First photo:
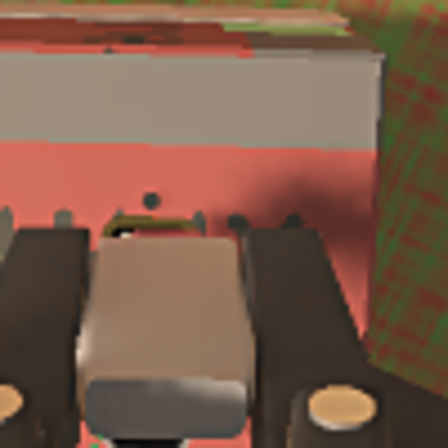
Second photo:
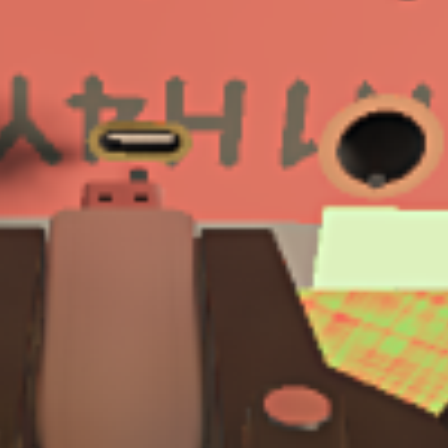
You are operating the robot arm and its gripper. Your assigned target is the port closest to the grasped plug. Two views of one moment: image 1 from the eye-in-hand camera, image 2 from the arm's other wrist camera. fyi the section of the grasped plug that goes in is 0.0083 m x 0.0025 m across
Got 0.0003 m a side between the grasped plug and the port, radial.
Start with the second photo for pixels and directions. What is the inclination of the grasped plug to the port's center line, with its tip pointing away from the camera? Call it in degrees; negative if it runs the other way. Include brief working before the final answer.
Tip at (122, 190)
30 mm back along its center line: (120, 393)
If it were straight, that would be at (121, 405)
The difference has a component of 11.6 px closer to the camera
At about 8.13 px/mm, that's 11.6 / 8.13 = 1.4 mm
Its rear end leans asin(1.4 / 30) = 3° that way, so its tip points farther from the camera
So: 3
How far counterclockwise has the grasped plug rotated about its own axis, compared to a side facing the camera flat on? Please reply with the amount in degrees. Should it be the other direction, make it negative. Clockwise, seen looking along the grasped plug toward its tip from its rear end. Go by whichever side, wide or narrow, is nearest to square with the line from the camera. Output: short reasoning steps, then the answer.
Across its tip, its midline runs from (82, 189) to (162, 190)
Square to the camera, that would run from (82, 189) to (162, 190)
So it's rolled about 0°
So: 0
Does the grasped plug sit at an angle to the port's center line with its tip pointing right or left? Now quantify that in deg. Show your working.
Tip at (122, 190)
30 mm back along its center line: (120, 393)
If it were straight, that would be at (121, 405)
The difference has a component of 0.4 px left
At about 11.87 px/mm, that's 0.4 / 11.87 = 0.0 mm
Its rear end leans asin(0.0 / 30) = 0° that way
So: 0°
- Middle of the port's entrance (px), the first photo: (150, 239)
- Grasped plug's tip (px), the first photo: (167, 241)
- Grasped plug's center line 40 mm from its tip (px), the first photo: (165, 401)
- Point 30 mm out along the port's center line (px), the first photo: (144, 325)
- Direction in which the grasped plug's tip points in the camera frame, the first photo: [-0.01, -0.29, 0.96]
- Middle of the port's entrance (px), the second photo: (140, 141)
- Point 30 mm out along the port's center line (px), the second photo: (142, 338)
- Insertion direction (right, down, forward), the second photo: [0.00, -0.63, 0.78]
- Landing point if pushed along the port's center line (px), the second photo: (123, 152)
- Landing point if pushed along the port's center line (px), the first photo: (167, 226)
